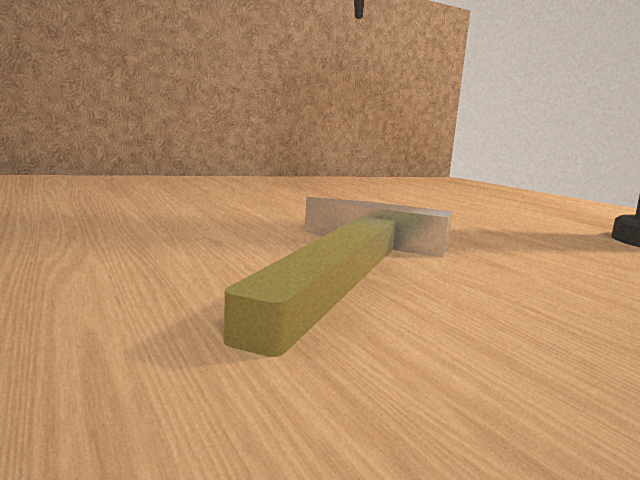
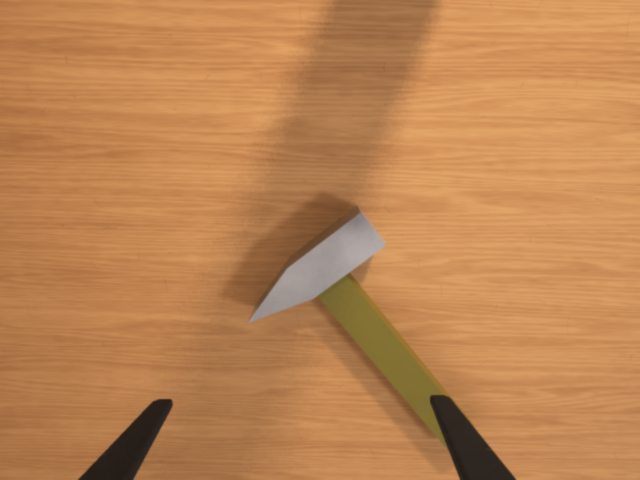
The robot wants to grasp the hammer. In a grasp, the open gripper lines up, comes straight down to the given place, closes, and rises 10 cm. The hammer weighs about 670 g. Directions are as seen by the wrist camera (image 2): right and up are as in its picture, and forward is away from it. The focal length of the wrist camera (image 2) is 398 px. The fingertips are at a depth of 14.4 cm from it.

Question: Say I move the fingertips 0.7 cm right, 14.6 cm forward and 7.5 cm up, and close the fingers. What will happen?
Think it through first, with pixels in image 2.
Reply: Open fingertips: [257, 218] and [384, 216]
Their height above the table: 0.9 cm
Way in: clear.
The fingers overlap it by 2.1 cm from their tips.
They meet a corner or a slope.
That's too steep for friction to hold.
Answer: It slips out as the fingers close.

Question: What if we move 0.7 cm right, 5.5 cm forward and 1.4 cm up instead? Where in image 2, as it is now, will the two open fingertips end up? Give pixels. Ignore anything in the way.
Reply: [228, 329] and [414, 326]

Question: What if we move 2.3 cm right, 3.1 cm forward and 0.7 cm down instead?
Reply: [250, 388] and [462, 385]

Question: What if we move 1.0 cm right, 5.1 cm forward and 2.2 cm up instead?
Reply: [231, 316] and [422, 312]

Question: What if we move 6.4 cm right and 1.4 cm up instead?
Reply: [349, 364] and [607, 360]
